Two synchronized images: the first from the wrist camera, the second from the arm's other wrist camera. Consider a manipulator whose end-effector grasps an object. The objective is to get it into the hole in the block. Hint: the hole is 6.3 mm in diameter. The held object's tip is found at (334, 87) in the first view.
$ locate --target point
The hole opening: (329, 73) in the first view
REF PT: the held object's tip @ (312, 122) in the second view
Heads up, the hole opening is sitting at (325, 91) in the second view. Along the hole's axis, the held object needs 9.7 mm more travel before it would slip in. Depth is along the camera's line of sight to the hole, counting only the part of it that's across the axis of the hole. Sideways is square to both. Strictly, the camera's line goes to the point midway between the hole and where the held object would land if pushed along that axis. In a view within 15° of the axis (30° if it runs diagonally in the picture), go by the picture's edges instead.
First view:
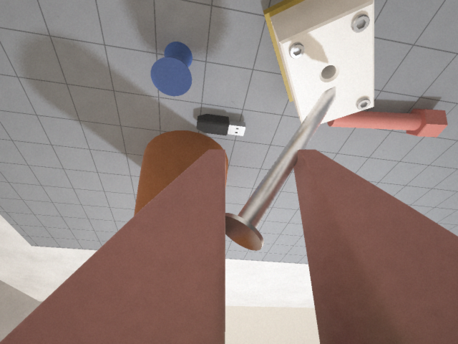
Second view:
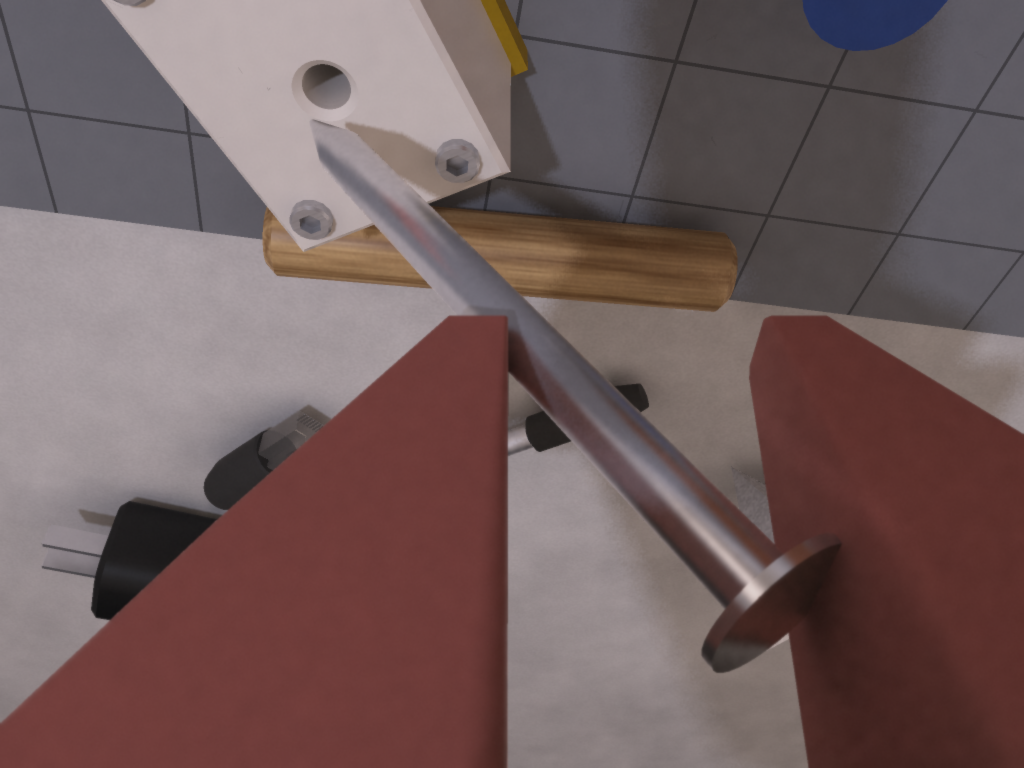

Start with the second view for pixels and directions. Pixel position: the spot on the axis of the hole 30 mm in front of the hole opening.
(283, 235)

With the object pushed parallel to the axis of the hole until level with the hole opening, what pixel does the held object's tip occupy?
(324, 82)

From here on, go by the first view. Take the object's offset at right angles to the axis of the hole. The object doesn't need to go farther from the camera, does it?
No, it doesn't.

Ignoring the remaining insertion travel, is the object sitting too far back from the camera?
Yes.

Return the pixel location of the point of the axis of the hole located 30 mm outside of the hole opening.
(353, 113)

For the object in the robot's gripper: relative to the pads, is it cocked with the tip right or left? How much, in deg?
33° right

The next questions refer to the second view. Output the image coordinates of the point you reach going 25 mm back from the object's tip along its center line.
(410, 224)

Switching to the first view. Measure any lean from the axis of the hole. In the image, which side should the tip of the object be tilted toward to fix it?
Left

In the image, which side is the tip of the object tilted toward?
Right

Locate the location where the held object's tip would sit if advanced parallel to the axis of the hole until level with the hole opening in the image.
(328, 76)

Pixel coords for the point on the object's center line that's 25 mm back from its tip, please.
(314, 118)
